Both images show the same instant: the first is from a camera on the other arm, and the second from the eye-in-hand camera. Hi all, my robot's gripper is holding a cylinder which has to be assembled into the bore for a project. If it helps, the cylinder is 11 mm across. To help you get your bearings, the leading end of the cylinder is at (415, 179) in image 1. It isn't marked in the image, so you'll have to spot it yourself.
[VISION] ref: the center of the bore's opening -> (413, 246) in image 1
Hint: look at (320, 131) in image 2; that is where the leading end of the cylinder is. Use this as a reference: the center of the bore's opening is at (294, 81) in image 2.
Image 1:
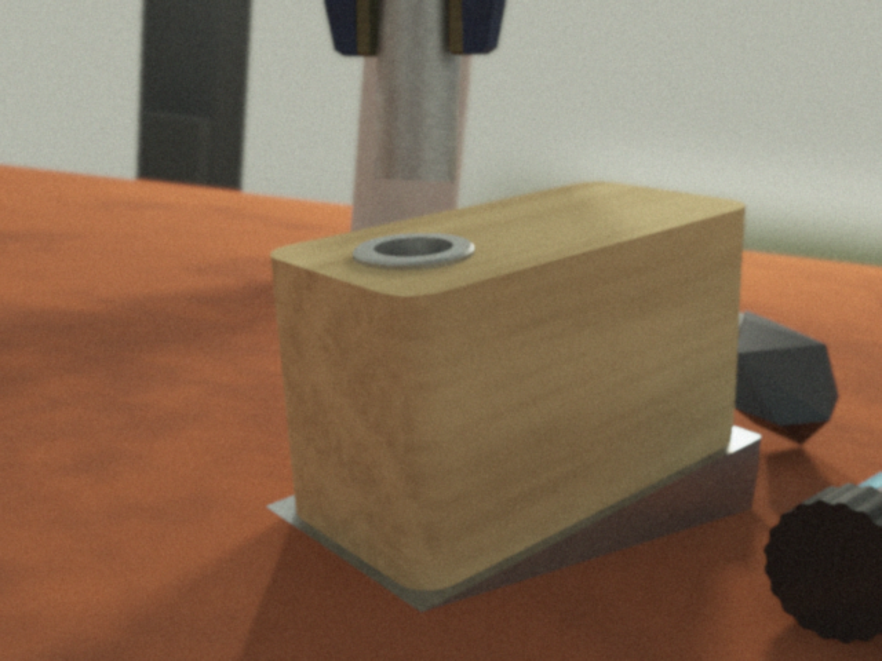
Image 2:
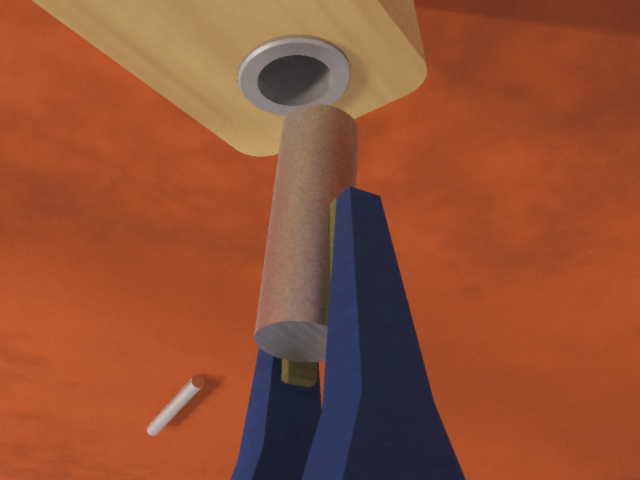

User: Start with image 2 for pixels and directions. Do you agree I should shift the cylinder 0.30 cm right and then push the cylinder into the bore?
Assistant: Not yet. That move goes the wrong way. Tilt the cylinder's rear end 9° right and 6° away from the camera, pivoting on its leading end. Move the cylinder 0.30 cm left. Then slide it straight in.
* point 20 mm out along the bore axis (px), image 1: (405, 100)
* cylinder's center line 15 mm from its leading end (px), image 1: (418, 64)
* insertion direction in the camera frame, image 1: [0.04, 0.95, 0.32]
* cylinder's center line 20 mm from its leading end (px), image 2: (309, 249)
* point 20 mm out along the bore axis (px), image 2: (305, 195)
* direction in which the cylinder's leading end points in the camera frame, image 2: [0.07, -0.84, 0.55]
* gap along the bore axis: 0.99 cm
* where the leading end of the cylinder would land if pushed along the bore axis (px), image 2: (314, 78)
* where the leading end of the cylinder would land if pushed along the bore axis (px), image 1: (418, 251)
